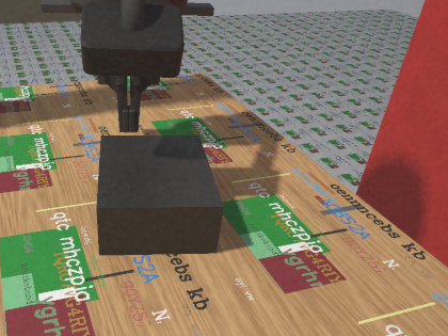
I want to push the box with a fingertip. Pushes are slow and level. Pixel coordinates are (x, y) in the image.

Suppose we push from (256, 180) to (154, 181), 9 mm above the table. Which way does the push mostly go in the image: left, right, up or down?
left

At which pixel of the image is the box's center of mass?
(154, 189)

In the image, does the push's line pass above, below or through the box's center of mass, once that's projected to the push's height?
Above it

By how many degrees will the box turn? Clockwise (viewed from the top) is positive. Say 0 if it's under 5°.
-34
